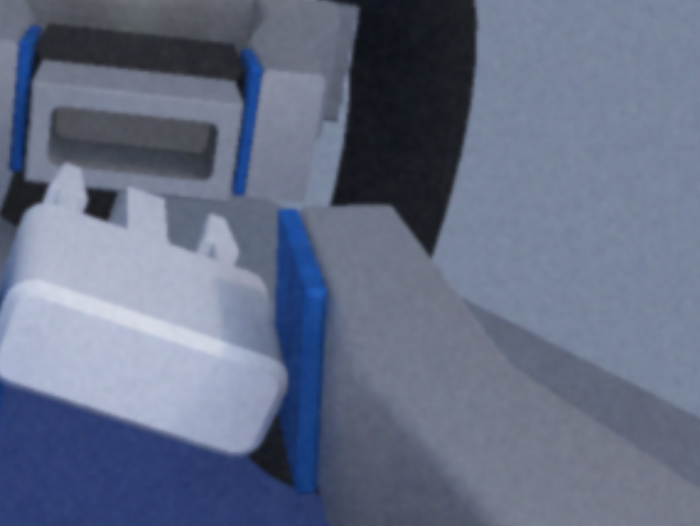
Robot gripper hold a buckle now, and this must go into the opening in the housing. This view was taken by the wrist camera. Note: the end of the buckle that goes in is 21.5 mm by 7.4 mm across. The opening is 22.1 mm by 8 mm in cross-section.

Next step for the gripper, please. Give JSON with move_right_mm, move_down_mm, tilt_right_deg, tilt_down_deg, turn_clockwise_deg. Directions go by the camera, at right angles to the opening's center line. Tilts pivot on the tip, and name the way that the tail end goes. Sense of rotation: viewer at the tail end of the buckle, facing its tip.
{"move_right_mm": -0.5, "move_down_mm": -2.6, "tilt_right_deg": -1, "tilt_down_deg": -5, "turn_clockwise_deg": -14}
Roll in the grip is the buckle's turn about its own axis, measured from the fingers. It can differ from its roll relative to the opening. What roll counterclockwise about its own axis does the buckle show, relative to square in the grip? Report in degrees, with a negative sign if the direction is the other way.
-22
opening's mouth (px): [132, 144]
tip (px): [134, 220]
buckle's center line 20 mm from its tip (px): [135, 294]
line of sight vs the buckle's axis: 21°
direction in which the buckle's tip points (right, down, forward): [0.01, -0.42, 0.91]
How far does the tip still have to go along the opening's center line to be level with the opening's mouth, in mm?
Unclear when looking along the axis: about 24 to 41 mm. A side view would help.
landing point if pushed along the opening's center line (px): [136, 163]
